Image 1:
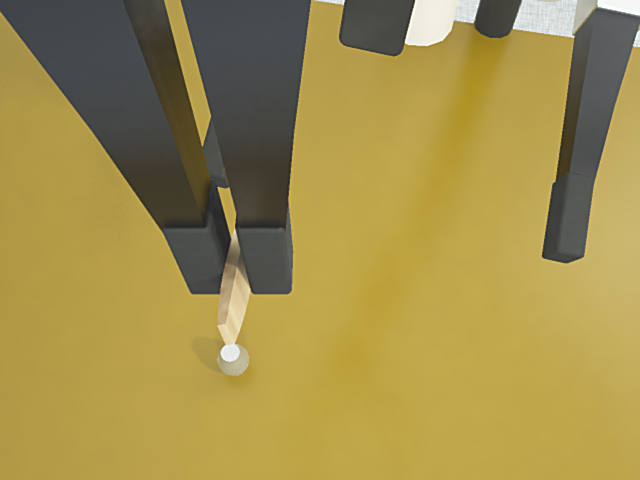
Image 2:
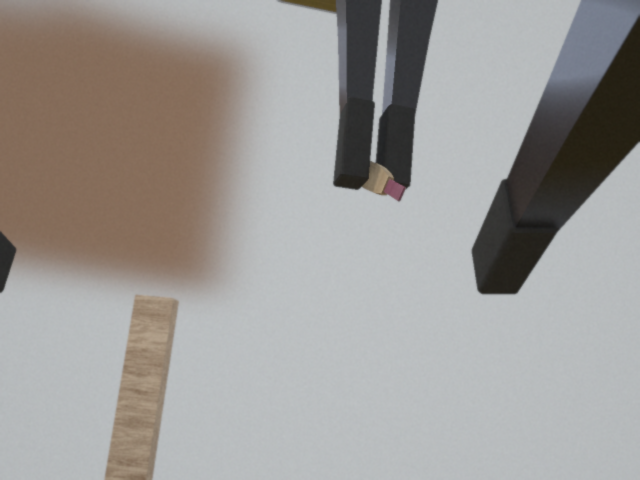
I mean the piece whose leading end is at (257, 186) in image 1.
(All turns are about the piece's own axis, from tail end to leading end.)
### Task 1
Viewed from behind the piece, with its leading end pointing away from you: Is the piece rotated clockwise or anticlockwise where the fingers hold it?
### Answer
Anticlockwise
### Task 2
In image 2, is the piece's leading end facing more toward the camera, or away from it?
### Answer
Toward
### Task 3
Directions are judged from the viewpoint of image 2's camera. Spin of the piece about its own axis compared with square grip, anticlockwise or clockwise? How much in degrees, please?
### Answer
Clockwise, 13°
